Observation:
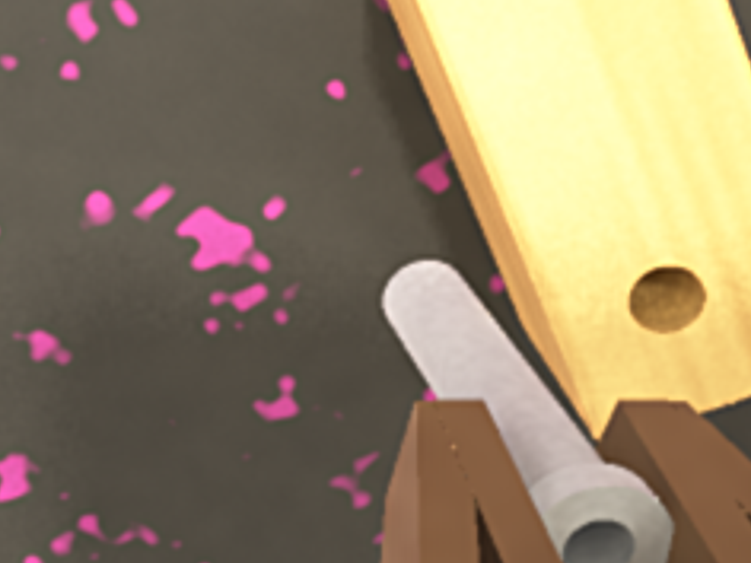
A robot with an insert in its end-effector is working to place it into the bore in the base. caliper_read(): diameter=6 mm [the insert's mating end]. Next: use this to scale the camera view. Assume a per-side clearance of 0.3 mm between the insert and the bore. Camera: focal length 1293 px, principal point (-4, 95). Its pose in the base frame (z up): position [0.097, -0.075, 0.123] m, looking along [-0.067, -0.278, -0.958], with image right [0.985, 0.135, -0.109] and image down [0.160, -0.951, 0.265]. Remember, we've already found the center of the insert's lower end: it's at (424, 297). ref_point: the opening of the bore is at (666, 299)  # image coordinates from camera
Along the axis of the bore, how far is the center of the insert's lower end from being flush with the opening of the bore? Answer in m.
0.0209 m

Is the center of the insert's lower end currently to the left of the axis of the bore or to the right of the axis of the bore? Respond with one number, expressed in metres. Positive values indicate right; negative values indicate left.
-0.0259

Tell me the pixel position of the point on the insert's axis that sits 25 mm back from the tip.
(574, 515)

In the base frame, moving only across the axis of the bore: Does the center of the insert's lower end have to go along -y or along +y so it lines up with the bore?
-y

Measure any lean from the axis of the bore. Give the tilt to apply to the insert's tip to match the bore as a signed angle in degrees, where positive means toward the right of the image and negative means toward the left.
+7°

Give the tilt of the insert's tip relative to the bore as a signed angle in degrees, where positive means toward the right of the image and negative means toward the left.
-7°

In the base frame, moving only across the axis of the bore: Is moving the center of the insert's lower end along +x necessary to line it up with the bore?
Yes

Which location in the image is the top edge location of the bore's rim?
(672, 265)

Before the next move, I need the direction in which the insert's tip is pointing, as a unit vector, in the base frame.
[-0.14, 0.05, -0.99]

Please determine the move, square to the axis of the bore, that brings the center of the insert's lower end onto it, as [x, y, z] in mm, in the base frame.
[26.8, -4.7, 0.0]

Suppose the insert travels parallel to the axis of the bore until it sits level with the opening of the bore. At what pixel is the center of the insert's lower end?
(375, 200)

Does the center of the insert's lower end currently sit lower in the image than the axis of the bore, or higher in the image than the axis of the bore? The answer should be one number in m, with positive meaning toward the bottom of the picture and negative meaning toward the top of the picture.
-0.0083

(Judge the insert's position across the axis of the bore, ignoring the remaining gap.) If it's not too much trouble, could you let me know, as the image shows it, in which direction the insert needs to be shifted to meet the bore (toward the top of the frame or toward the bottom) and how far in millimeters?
Toward the bottom of the frame, 8.3 mm

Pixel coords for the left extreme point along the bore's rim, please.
(628, 297)

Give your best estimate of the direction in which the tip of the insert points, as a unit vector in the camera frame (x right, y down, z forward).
[-0.02, -0.33, 0.94]

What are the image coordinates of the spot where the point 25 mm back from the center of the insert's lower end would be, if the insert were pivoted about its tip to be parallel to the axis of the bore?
(518, 486)

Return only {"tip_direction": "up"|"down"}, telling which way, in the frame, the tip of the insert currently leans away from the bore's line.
{"tip_direction": "up"}

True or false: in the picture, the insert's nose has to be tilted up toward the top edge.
False

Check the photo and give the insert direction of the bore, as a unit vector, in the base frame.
[0.00, 0.00, -1.00]
